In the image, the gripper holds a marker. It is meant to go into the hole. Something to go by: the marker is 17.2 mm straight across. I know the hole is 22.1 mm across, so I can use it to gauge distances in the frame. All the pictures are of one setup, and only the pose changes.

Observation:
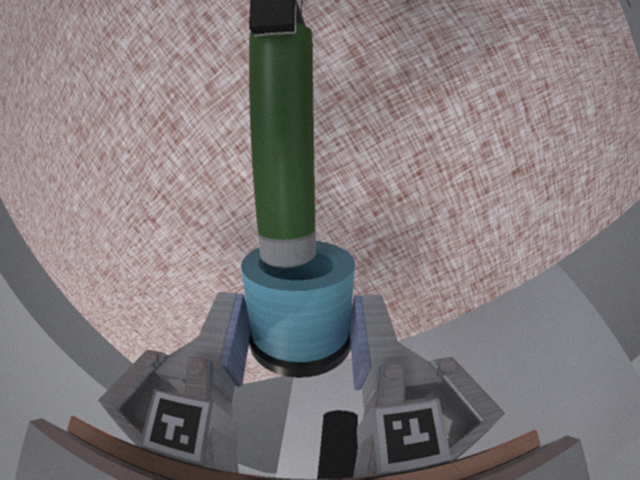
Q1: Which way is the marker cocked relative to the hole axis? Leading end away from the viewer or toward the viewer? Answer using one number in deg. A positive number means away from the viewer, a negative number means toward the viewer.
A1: 1
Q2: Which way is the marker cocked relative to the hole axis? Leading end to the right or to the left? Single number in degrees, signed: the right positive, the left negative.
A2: 2
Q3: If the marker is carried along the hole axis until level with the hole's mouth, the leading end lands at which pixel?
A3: [288, 261]
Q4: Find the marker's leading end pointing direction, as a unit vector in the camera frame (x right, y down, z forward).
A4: [0.01, 0.92, 0.38]
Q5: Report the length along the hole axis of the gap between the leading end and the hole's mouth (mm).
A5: 1.8

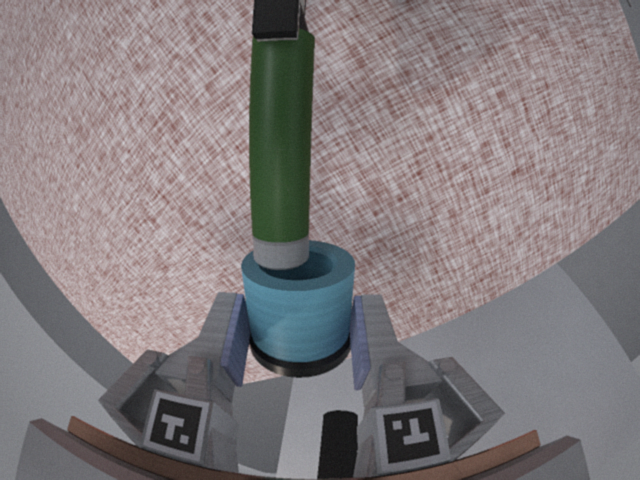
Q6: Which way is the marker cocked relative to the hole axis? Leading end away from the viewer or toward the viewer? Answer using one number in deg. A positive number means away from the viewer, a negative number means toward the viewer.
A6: 1
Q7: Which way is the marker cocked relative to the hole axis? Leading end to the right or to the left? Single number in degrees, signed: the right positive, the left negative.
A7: -1
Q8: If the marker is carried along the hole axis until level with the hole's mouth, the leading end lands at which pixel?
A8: [281, 260]
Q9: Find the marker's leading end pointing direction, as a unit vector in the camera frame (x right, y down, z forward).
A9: [-0.03, 0.92, 0.38]
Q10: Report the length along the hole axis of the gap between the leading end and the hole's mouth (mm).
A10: 0.7

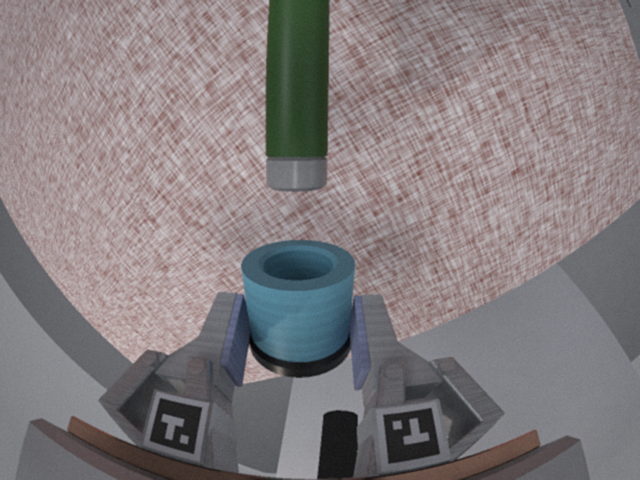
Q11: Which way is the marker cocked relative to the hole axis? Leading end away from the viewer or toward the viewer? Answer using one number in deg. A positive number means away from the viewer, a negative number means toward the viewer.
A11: 0
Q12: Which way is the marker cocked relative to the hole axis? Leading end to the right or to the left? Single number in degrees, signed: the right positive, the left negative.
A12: 0
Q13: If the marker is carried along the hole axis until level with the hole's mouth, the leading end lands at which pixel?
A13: [298, 260]
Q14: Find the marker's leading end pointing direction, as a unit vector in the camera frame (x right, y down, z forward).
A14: [-0.01, 0.93, 0.36]
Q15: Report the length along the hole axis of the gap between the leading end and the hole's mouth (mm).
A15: 23.1

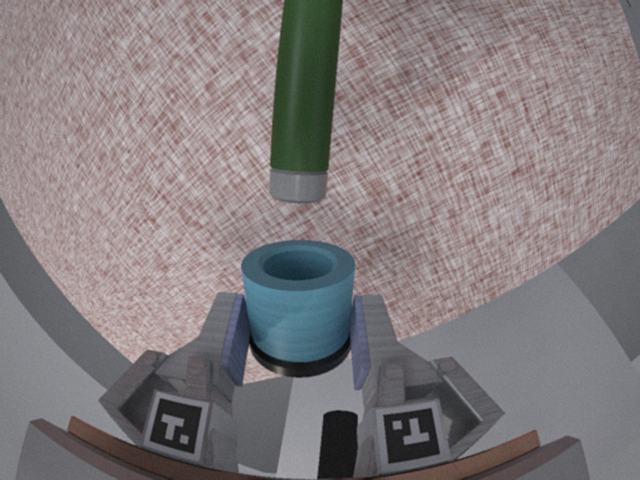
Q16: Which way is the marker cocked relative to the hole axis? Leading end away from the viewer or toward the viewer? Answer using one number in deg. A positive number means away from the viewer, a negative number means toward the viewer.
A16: 2
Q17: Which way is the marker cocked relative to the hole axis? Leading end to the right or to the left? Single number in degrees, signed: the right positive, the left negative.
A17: -4
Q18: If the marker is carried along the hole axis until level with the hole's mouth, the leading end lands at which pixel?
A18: [298, 255]
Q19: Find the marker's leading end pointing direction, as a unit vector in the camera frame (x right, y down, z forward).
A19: [-0.08, 0.92, 0.38]
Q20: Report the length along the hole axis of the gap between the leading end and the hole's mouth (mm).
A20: 19.3

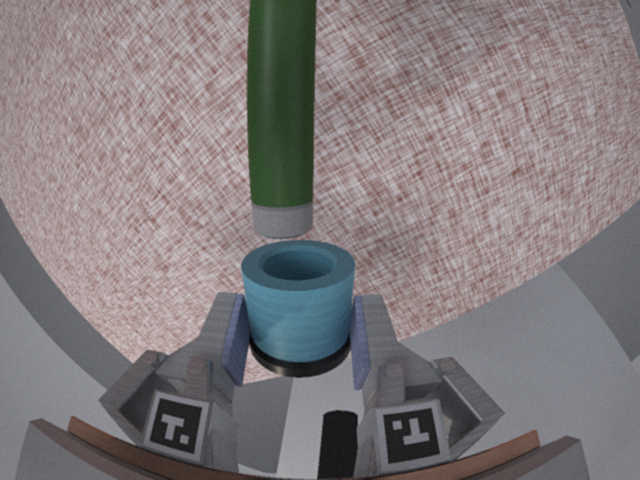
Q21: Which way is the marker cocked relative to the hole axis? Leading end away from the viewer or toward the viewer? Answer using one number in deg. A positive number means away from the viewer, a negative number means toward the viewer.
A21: 4
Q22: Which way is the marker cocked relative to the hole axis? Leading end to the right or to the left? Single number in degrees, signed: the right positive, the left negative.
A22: 0
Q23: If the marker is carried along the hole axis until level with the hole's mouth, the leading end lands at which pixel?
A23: [284, 264]
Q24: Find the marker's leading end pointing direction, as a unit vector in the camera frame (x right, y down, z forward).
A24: [-0.02, 0.90, 0.43]
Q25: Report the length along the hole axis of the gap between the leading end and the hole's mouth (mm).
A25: 11.8

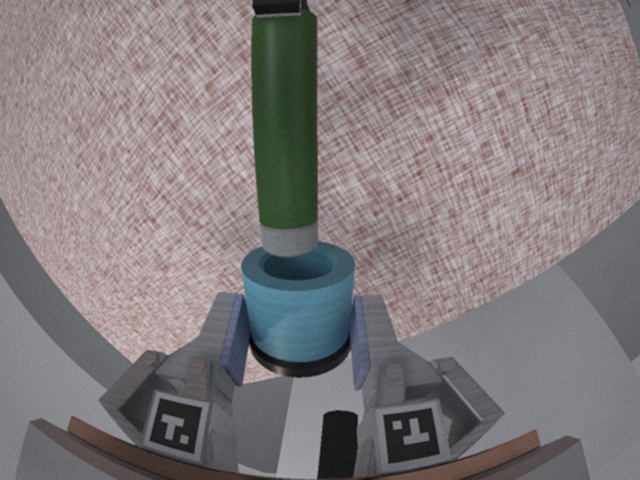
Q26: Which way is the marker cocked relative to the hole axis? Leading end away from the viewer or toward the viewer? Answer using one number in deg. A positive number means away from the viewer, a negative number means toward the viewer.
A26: 4
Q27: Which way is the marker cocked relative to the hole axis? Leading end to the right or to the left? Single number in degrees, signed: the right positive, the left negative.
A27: 1
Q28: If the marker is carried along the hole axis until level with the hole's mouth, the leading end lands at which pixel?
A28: [290, 260]
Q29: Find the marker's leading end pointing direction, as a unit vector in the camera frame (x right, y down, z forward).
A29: [0.00, 0.90, 0.44]
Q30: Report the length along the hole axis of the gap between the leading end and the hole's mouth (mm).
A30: 5.2

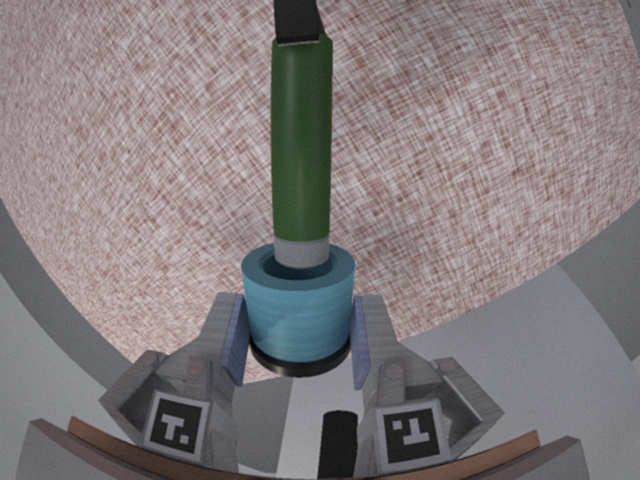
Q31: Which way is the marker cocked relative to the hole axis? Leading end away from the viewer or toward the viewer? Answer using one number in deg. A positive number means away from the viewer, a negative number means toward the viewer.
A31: 0
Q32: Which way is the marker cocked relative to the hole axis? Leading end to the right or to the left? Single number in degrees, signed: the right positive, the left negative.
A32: 0
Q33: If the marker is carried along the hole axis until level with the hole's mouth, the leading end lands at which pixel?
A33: [302, 258]
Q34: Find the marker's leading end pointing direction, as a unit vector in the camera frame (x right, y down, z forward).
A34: [-0.01, 0.93, 0.36]
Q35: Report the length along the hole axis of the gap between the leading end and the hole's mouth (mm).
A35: 0.2

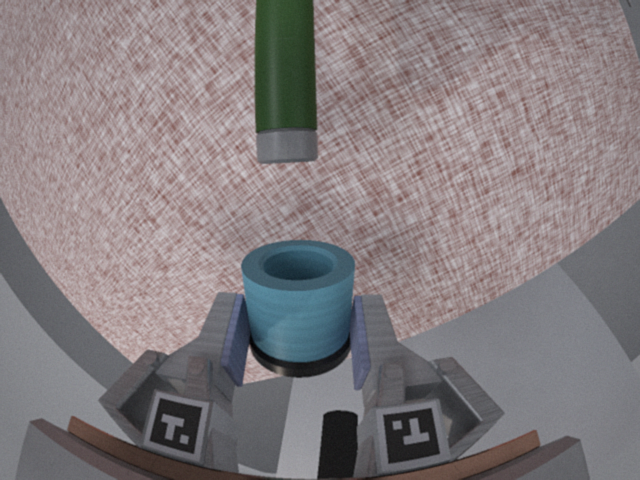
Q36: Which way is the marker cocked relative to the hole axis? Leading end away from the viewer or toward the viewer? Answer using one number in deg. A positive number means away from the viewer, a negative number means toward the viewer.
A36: -4
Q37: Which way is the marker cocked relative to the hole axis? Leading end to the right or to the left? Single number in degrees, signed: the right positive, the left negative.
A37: 2
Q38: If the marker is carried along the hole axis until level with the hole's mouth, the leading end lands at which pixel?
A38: [290, 260]
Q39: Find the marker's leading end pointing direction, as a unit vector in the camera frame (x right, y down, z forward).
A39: [0.03, 0.95, 0.31]
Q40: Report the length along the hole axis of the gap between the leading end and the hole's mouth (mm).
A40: 30.0
